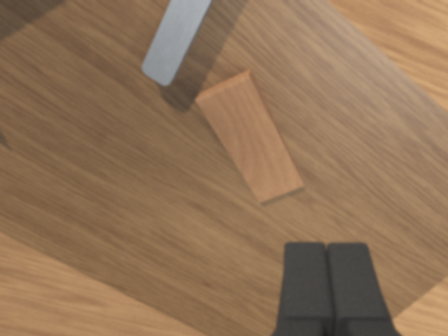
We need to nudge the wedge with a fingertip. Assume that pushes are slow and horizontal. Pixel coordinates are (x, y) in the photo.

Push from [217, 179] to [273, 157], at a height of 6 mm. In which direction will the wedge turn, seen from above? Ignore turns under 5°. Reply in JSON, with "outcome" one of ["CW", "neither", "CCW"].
{"outcome": "CCW"}
